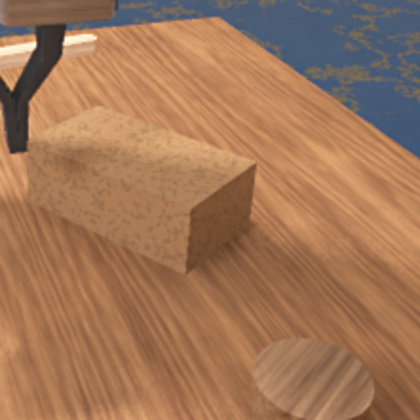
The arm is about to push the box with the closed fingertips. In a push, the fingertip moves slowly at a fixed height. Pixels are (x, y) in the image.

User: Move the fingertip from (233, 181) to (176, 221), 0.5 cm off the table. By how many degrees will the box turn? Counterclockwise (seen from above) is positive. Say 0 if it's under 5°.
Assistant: -33
